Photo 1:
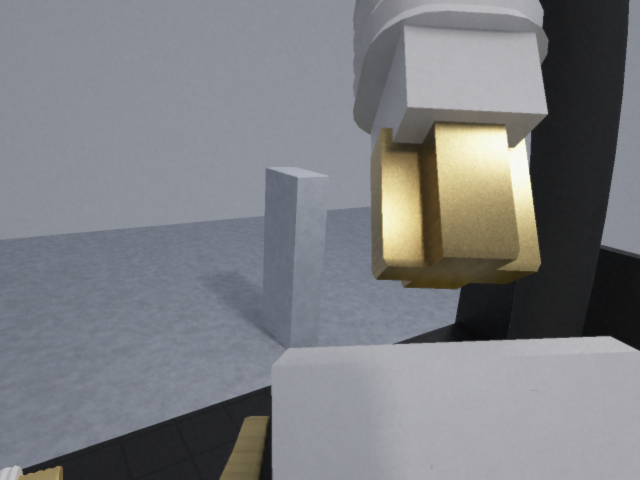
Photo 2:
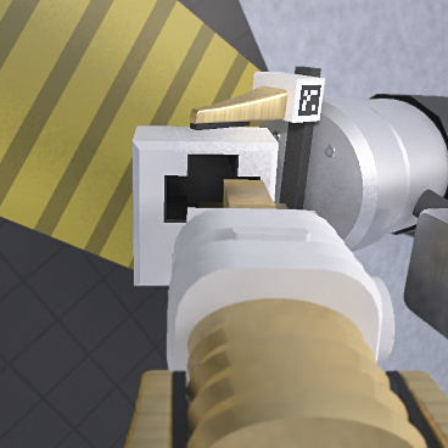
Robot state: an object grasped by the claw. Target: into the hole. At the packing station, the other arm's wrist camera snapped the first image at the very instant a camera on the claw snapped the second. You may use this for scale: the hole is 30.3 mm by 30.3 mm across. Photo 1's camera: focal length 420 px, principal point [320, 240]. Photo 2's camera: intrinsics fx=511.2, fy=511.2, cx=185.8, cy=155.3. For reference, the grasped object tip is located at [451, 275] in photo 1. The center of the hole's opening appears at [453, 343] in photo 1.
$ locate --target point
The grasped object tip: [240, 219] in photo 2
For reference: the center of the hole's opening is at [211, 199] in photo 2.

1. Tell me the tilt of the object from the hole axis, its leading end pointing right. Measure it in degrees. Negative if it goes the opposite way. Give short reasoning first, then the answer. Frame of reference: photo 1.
Leading end at [451, 275]
50 mm back along its center line: [435, 49]
If it were straight, that would be at [423, 43]
The difference has a component of 11.4 px right
At about 4.91 px/mm, that's 11.4 / 4.91 = 2.3 mm
Its tail end leans asin(2.3 / 50) = 3° that way, so its leading end points left
Final answer: -3

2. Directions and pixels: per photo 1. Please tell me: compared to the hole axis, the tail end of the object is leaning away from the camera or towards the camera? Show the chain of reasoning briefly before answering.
Leading end at [451, 275]
50 mm back along its center line: [435, 49]
If it were straight, that would be at [423, 43]
The difference has a component of 8.4 px away from the camera
At about 3.08 px/mm, that's 8.4 / 3.08 = 2.7 mm
Its tail end leans asin(2.7 / 50) = 3° that way, so its leading end points towards the camera
Final answer: away

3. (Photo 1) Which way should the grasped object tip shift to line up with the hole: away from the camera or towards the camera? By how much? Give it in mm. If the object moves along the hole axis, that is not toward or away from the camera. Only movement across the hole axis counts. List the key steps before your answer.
Photo 1: leading end at [451, 275], hole at [453, 343]
Photo 2: leading end at [240, 219], hole at [211, 199]
Let g be the gap along the axis, d the offset away from photo 1's camera, and s the offset to the right in photo 1
s ≈ 0.9 mm
In photo 1 it looks 11.9 mm out along the axis: 1.0 g - 0.01 d = 11.9
In photo 2 it looks 7.8 mm across the axis (right is positive): -0.84 d + 0.54 s = 7.8
Solving: g = 11.8 mm, d = -8.7 mm
Final answer: 8.7 mm away

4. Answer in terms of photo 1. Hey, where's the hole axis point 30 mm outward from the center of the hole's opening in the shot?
[437, 198]

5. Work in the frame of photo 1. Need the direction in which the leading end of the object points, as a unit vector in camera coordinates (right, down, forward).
[-0.02, 0.96, -0.29]

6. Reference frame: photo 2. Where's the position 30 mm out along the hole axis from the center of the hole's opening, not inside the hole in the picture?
[219, 238]

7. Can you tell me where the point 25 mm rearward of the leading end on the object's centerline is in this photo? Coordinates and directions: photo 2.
[249, 251]

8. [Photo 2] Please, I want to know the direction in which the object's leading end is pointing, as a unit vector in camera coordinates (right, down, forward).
[0.01, -0.22, 0.98]

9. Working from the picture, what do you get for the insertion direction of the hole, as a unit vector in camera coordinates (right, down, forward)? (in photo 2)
[-0.02, -0.28, 0.96]

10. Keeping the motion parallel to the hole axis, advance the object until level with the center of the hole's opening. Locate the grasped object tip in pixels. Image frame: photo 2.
[236, 206]

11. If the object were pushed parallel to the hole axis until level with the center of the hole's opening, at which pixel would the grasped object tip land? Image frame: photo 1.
[459, 342]
